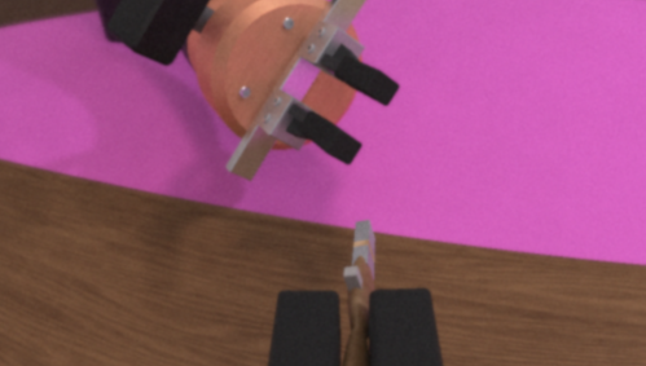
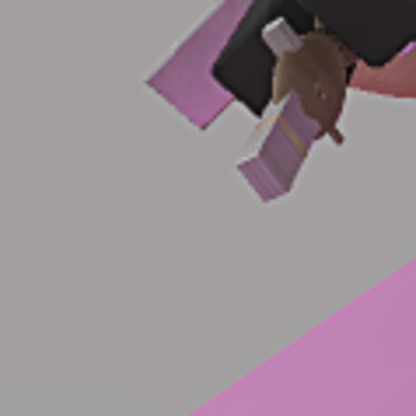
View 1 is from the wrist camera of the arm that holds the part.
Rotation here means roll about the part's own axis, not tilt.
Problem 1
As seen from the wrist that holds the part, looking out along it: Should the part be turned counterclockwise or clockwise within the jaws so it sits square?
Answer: Clockwise
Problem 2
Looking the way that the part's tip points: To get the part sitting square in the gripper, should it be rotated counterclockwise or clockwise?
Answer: Clockwise
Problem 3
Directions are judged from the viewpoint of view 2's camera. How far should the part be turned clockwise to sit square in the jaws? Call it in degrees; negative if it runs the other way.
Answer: -13
